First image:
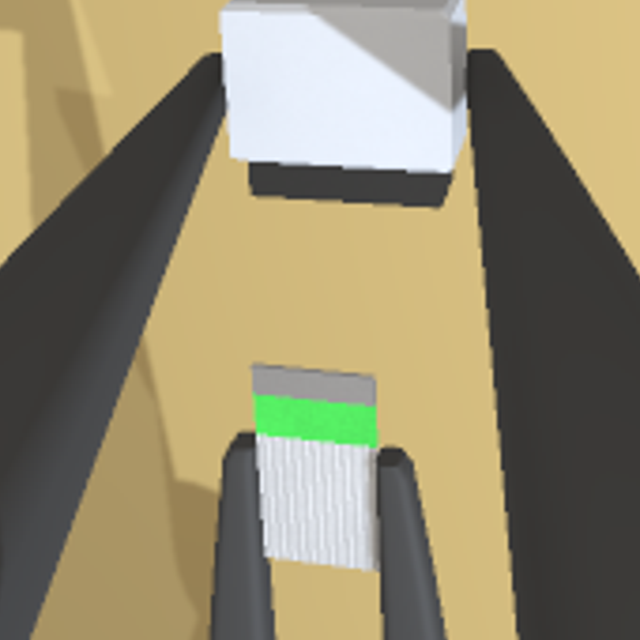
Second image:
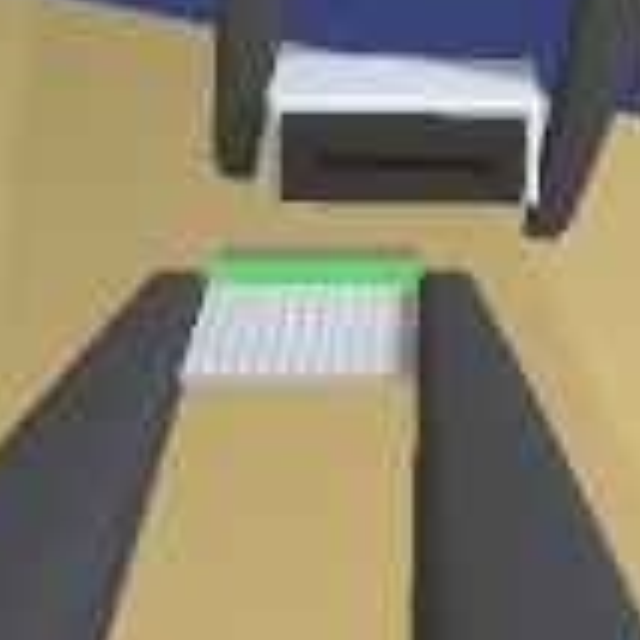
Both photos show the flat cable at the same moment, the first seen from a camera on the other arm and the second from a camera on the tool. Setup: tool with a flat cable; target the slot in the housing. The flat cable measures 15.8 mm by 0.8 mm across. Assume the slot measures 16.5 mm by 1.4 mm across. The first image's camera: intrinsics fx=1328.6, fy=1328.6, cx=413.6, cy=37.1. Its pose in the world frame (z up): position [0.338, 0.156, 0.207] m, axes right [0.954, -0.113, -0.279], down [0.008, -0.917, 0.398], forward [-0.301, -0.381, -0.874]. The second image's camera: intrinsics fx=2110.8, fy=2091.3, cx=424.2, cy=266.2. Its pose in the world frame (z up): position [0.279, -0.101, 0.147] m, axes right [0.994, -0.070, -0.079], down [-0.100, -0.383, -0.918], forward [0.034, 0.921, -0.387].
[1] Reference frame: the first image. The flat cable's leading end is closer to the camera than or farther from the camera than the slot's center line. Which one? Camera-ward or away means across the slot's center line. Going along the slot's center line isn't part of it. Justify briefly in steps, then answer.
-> The first image: tip at x=312, y=370, slot at x=352, y=189
The second image: tip at x=320, y=249, slot at x=402, y=166
Let g be the gap along the axis, d the offset away from the first image's camera, and s the offset to the right in the first image
s ≈ -5.9 mm
In the first image it looks 22.1 mm out along the axis: 0.91 g - 0.43 d - 0.01 s = 22.1
In the second image it looks 7.1 mm out along the axis: 0.26 g + 0.94 d + 0.22 s = 7.1
Solving: g = 25.2 mm, d = 2.0 mm
So: Farther
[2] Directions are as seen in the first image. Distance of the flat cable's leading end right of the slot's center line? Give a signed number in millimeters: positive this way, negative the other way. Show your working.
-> Tip at x=312, y=370, slot at x=352, y=189
Gap along the axis ≈ 25.3 mm
Pushed straight in, it lands at x=302, y=185
Its miss has a component of 50.1 px left
Scale that way ≈ 8.52 px/mm
Offset = 50.1 / 8.52 = 5.9 mm
So: -5.9
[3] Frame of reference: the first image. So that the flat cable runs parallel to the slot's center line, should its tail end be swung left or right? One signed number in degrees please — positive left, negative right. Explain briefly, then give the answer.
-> Tip at x=312, y=370
20 mm back along its center line: x=320, y=505
If it were straight, that would be at x=320, y=505
The difference has a component of 0.0 px left
At about 7.78 px/mm, that's 0.0 / 7.78 = 0.0 mm
Its tail end leans asin(0.0 / 20) = 0° that way
So: 0
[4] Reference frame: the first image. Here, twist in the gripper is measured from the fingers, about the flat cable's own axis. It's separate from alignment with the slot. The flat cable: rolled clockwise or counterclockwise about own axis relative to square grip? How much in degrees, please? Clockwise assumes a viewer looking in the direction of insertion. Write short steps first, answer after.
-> Across its tip, its midline runs from x=251, y=364 to x=374, y=377
Square in the fingers, that would run from x=251, y=364 to x=374, y=377
So it's rolled about 0°
So: 0°
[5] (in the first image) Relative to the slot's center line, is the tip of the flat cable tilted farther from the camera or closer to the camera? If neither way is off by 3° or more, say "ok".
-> ok
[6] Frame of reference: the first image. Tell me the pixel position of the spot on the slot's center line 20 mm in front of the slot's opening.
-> x=359, y=339
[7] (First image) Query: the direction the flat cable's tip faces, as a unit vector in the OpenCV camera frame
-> [-0.02, -0.95, -0.32]
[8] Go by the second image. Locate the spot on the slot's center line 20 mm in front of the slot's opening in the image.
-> x=398, y=228
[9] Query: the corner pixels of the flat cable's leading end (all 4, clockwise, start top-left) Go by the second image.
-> x=221, y=245, x=419, y=245, x=419, y=254, x=222, y=254
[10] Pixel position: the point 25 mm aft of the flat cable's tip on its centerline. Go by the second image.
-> x=302, y=356
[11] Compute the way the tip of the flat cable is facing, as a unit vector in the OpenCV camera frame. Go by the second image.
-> [0.00, -0.30, 0.95]
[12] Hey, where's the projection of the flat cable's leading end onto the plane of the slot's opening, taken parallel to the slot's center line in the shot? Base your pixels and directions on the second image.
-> x=334, y=168
